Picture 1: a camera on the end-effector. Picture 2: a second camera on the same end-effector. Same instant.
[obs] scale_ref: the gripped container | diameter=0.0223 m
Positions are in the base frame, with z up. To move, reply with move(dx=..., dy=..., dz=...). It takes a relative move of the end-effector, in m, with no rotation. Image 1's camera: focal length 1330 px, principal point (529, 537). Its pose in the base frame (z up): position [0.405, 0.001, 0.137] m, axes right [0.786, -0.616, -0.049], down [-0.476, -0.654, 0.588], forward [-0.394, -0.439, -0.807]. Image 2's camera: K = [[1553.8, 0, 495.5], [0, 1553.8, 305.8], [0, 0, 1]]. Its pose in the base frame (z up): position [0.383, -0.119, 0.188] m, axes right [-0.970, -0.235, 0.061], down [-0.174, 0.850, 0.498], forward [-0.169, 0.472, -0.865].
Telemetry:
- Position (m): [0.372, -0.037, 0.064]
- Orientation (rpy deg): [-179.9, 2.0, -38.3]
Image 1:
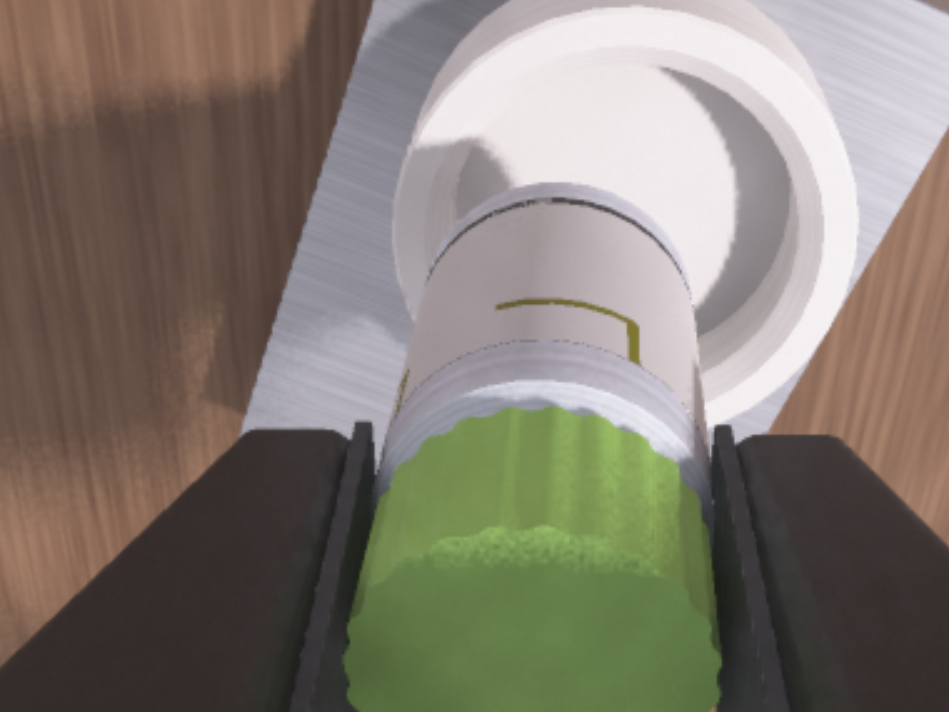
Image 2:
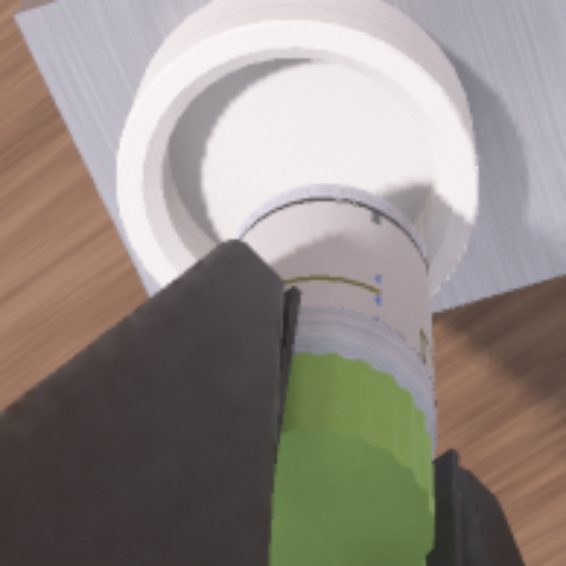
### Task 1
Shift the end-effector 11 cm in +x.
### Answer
move(dx=0.110, dy=0.000, dz=0.000)

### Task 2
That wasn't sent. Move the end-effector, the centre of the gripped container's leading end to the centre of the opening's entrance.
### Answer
move(dx=0.004, dy=-0.003, dz=-0.010)
